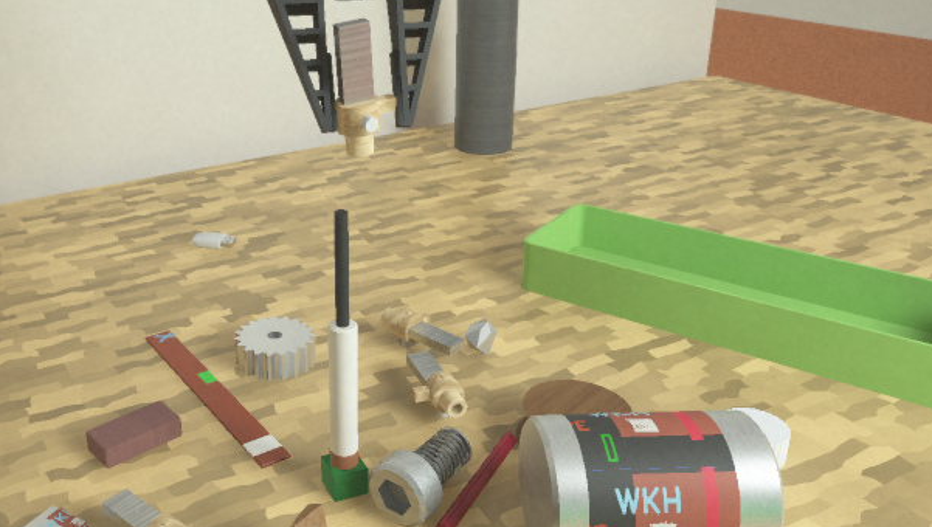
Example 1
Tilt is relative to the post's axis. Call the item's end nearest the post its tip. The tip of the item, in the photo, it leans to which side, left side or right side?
right
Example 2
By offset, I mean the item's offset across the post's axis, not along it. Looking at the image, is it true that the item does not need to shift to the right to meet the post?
Yes
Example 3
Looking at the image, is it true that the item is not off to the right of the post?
No
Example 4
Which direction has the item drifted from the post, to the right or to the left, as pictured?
It has drifted to the right.
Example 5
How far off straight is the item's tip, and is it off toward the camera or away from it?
6°, away from the camera
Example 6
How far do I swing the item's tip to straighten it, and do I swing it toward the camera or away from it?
6°, toward the camera
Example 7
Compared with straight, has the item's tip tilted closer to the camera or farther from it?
Farther from the camera.
